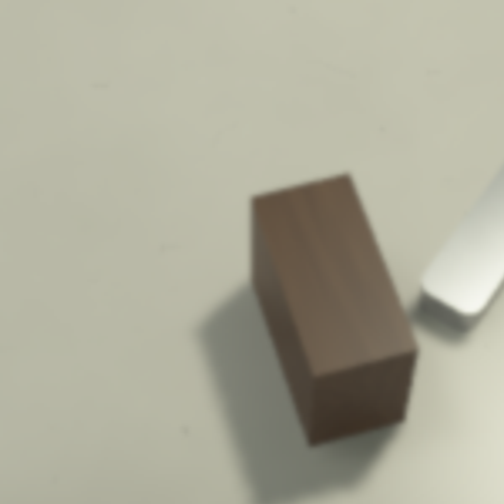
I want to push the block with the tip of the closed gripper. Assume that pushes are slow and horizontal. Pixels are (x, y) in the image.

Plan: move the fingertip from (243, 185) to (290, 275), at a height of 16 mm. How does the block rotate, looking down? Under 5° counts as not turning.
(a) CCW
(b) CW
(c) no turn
c
